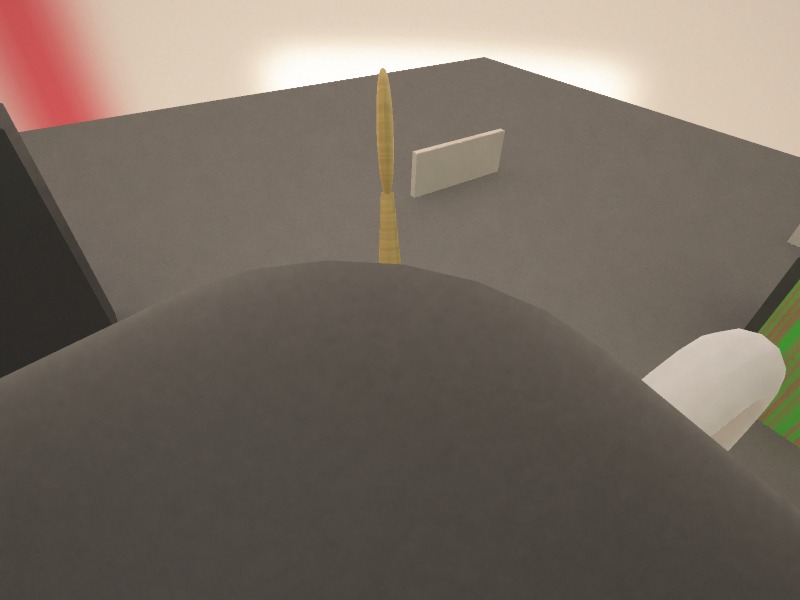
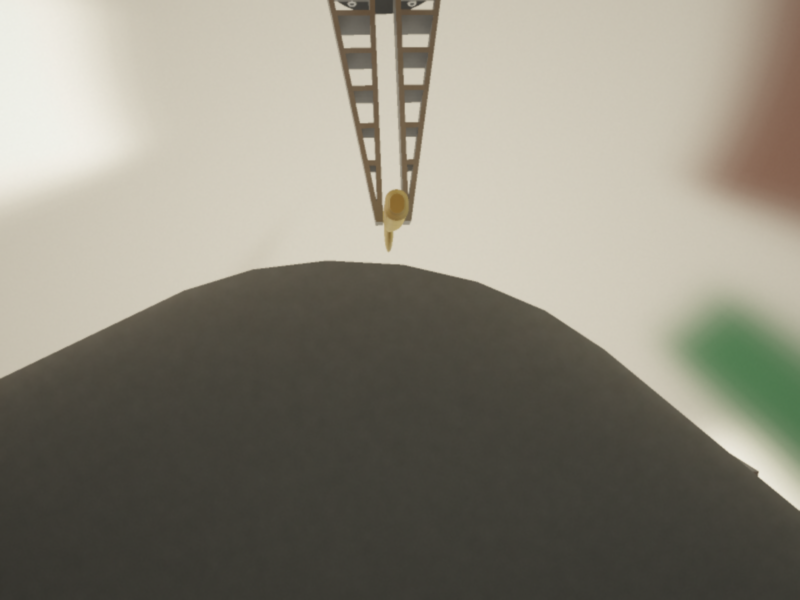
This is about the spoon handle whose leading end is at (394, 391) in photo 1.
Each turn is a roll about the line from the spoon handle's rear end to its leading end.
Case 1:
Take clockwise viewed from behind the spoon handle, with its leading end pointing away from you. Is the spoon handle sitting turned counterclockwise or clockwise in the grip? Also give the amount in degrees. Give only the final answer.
counterclockwise, 2°
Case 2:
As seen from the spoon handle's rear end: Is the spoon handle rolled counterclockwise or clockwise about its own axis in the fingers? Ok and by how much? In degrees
counterclockwise, 2°
